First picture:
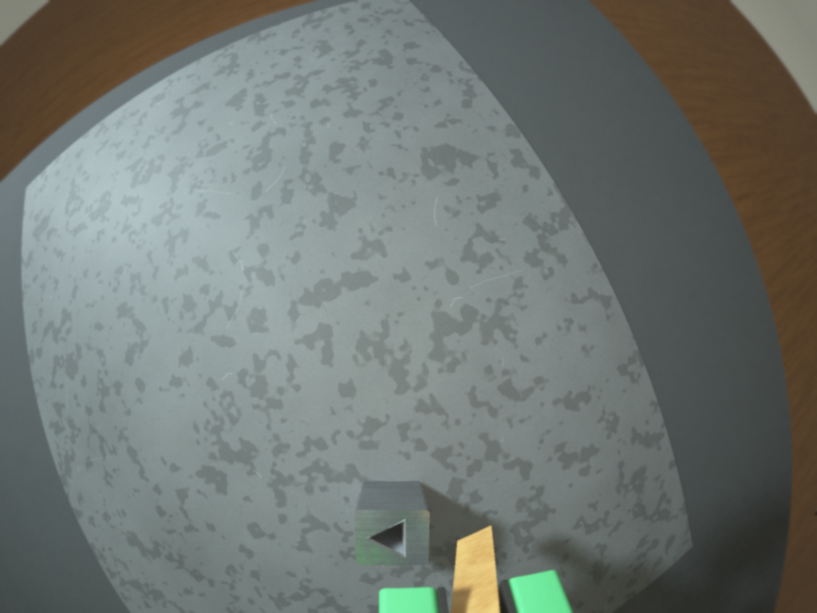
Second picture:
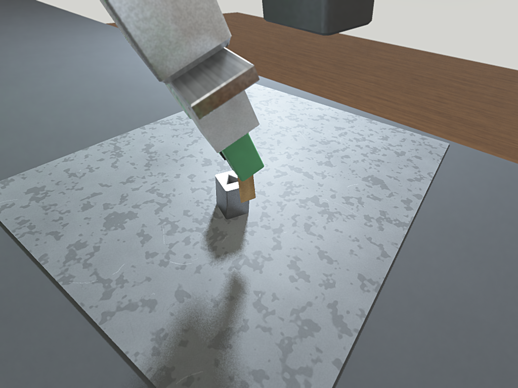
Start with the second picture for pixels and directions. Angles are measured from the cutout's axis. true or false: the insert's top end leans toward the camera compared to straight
false
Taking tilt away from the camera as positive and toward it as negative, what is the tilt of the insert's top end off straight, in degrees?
+10°
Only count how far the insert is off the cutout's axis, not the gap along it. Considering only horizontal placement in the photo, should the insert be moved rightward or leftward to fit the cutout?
It should be moved leftward.
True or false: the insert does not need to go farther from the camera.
False
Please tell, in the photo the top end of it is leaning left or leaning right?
left
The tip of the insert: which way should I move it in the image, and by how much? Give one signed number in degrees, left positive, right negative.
8°
